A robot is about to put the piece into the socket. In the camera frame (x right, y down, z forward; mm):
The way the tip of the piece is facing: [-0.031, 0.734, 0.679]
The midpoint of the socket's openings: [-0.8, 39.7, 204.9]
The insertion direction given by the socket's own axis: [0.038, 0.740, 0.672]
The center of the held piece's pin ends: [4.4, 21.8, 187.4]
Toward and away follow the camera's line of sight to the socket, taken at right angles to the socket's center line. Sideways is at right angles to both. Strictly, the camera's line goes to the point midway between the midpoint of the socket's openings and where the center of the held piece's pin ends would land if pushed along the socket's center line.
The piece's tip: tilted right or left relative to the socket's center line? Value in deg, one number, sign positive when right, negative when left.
-4
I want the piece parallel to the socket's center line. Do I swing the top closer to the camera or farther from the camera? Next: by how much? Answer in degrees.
Farther, 1°
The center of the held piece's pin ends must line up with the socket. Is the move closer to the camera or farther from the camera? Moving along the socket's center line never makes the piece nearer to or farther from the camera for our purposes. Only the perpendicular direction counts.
Farther
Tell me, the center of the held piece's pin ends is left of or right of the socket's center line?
Right
